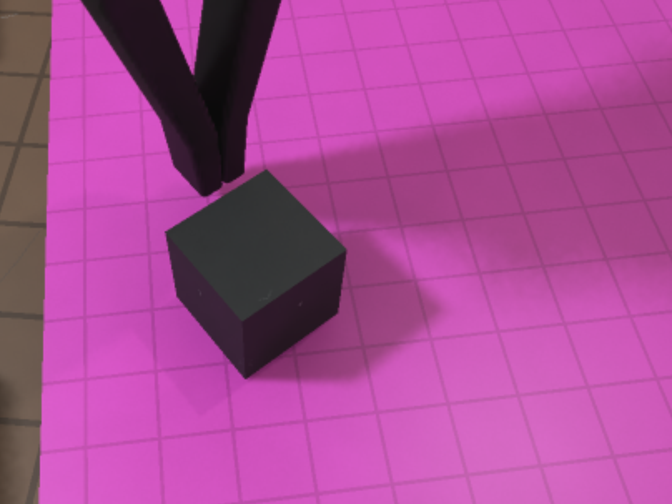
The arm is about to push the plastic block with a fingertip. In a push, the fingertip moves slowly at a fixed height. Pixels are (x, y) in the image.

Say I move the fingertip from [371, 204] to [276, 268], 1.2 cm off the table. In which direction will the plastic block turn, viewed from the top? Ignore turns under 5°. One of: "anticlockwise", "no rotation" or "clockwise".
no rotation
